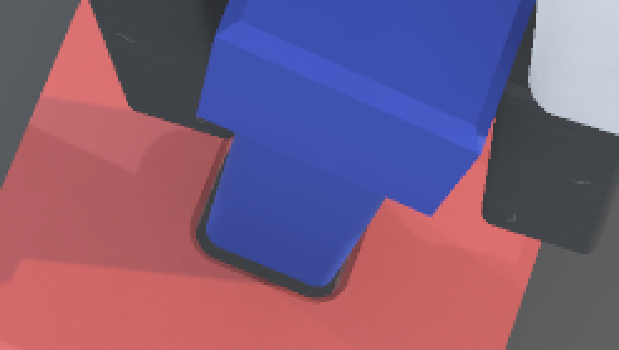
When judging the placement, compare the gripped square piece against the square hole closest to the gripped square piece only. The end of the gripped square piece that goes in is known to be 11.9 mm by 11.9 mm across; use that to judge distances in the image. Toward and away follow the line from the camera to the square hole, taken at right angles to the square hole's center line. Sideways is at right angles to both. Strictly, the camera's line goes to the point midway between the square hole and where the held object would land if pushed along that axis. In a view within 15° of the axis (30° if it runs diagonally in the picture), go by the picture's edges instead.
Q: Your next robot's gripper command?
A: It's lined up and straight, so push it straight in.

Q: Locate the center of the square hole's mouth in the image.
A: [287, 207]

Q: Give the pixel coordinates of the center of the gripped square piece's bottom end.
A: [288, 205]

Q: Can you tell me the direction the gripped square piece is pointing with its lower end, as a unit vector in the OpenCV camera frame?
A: [-0.23, 0.11, 0.97]

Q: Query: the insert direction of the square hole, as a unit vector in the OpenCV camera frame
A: [-0.23, 0.11, 0.97]

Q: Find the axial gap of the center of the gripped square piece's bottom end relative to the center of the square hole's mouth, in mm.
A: 1.1

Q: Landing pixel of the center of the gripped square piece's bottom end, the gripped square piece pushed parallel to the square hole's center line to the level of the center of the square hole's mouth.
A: [286, 209]

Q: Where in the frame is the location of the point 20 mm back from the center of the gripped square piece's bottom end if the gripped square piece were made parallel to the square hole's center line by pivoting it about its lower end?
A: [329, 117]
